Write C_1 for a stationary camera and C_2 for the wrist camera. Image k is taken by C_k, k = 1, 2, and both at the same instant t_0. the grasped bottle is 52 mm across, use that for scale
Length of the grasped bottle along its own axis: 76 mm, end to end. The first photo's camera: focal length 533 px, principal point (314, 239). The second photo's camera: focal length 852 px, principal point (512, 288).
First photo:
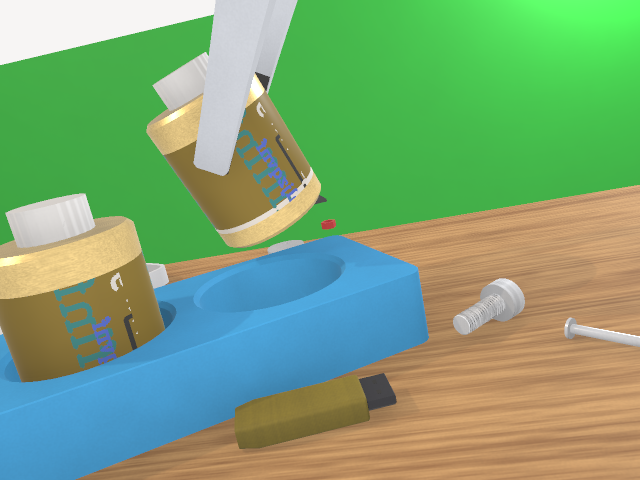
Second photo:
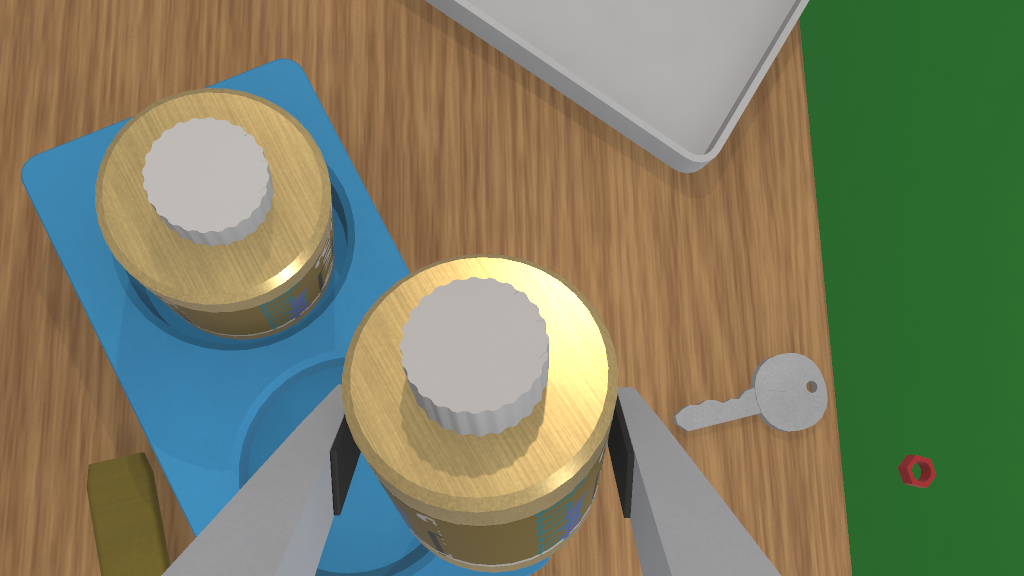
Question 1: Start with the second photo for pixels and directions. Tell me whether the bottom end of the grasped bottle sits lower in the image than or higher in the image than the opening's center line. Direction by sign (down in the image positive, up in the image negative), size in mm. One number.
-0.5
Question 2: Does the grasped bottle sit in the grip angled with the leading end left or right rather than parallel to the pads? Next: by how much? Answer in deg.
2.5° right
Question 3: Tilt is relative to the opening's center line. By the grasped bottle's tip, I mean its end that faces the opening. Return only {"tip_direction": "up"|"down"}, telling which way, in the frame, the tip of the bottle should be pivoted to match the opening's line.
{"tip_direction": "up"}
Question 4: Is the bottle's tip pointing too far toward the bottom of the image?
Yes
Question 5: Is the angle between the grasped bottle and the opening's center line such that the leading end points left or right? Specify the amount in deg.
12.2° right
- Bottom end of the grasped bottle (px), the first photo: (274, 215)
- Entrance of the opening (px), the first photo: (269, 279)
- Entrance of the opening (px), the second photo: (355, 467)
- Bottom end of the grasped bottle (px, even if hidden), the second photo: (495, 466)
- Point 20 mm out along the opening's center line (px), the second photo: (355, 469)
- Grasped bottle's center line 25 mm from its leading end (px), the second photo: (490, 435)
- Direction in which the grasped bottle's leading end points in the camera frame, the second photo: [0.03, 0.47, 0.88]
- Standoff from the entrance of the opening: 19.0 mm
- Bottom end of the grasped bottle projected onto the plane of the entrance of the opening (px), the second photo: (483, 465)
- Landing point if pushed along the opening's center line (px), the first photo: (283, 253)
